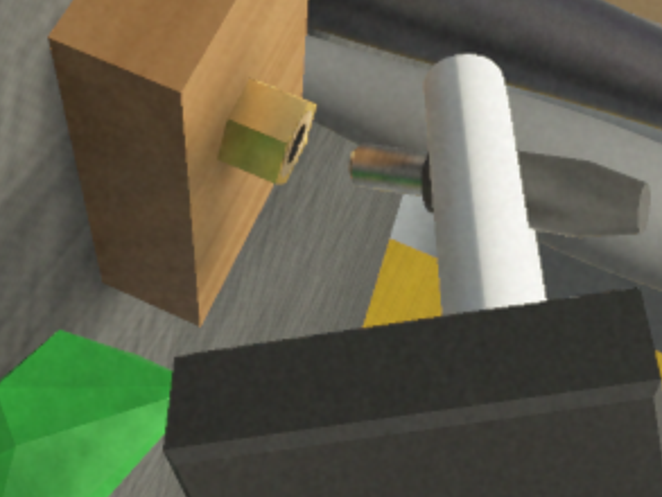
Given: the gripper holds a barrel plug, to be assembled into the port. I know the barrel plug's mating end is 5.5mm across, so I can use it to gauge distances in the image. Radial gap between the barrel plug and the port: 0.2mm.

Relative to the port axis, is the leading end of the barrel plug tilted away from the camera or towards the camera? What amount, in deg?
away, 18°
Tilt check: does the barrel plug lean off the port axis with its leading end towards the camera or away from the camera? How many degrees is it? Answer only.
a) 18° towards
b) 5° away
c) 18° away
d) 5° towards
c
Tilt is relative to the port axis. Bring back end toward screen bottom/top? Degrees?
Toward screen bottom, 12°
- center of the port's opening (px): (296, 143)
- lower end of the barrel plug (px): (355, 163)
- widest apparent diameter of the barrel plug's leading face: 31 px
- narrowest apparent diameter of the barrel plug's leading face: 13 px
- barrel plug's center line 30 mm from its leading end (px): (587, 199)
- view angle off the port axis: 80°
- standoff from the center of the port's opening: 9 mm
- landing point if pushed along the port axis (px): (293, 137)
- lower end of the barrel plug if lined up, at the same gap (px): (357, 168)
